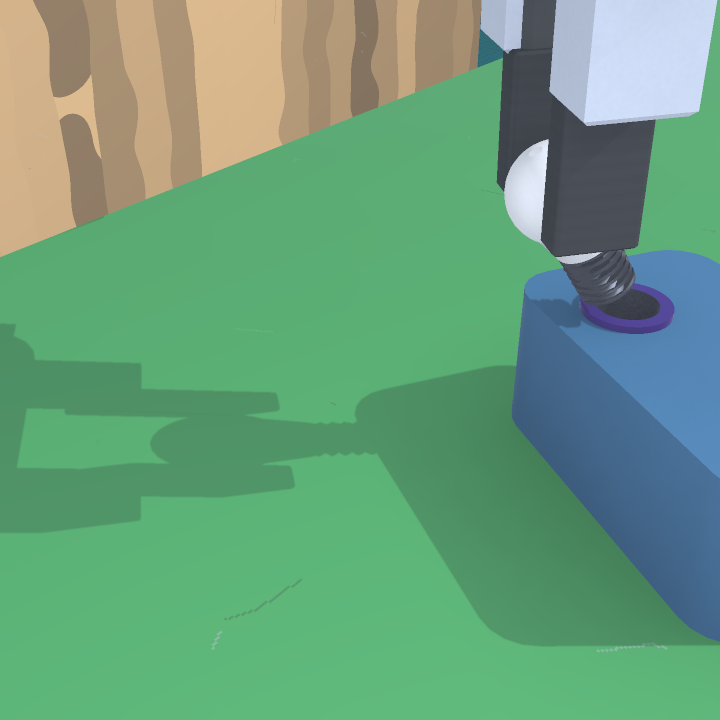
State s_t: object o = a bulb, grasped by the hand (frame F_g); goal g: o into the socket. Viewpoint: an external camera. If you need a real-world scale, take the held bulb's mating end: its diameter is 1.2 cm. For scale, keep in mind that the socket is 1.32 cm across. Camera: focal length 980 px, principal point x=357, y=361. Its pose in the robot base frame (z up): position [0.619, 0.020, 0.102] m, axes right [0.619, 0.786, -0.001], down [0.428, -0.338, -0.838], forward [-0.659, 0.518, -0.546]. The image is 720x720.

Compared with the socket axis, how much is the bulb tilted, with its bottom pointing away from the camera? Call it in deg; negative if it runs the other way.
16

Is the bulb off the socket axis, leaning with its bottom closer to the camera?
no

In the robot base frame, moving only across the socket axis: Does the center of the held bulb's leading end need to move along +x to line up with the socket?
yes

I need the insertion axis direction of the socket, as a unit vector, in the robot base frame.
[0.00, 0.00, -1.00]

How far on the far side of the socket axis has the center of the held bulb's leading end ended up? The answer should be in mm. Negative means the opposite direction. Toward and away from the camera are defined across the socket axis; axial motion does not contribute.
-3

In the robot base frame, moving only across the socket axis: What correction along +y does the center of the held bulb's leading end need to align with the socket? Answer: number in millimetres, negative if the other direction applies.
5

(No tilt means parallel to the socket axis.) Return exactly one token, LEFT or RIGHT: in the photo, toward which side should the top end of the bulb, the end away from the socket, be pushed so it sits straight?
RIGHT

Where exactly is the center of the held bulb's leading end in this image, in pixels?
x=608, y=285

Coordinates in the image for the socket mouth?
x=627, y=303

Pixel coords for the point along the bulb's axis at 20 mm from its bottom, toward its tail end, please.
x=567, y=210

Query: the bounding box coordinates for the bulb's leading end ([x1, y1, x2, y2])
[580, 265, 636, 306]

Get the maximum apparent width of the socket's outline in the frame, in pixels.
67

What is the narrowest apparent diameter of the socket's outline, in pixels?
31

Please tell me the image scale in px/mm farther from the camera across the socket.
2.4

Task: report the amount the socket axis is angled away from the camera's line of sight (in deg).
61

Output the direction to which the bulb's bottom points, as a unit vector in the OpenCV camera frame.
[0.52, 0.66, 0.54]

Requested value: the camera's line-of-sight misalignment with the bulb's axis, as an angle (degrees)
53

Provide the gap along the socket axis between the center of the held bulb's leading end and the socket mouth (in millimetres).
5

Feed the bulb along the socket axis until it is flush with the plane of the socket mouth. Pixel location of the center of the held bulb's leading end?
x=604, y=307
